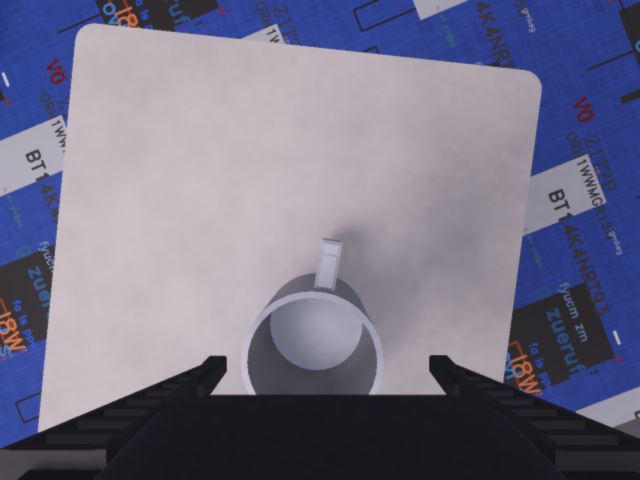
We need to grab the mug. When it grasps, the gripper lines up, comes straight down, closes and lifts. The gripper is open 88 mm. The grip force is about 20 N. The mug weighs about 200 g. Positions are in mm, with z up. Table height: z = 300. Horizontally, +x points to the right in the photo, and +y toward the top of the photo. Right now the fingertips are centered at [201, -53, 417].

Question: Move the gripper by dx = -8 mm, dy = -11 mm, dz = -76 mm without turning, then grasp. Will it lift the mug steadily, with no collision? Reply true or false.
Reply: true

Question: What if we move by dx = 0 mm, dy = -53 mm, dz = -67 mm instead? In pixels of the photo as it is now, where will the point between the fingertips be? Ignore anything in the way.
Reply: [327, 406]

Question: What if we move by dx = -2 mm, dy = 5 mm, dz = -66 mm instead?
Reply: [324, 316]

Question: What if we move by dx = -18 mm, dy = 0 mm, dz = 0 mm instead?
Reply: [285, 363]

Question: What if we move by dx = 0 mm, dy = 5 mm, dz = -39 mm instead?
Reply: [327, 327]

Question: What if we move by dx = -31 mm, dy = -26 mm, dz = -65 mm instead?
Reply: [277, 365]

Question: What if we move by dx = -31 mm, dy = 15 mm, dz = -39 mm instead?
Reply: [270, 309]

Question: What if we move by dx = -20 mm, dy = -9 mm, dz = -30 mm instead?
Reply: [289, 358]

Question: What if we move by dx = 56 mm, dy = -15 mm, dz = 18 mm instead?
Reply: [474, 421]
